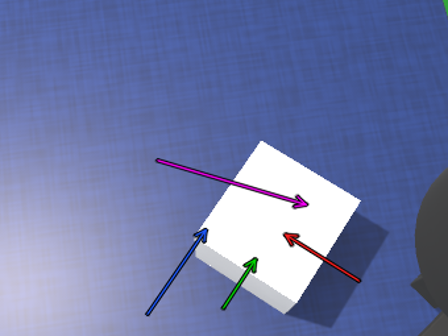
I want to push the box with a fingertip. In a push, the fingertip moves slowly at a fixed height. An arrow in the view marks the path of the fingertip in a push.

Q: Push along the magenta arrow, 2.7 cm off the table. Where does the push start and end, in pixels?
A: From [157, 160] to [306, 204]

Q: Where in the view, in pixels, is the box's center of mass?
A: [273, 230]

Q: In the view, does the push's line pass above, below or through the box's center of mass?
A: Above it

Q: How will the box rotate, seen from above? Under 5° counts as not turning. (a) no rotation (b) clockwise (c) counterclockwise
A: b
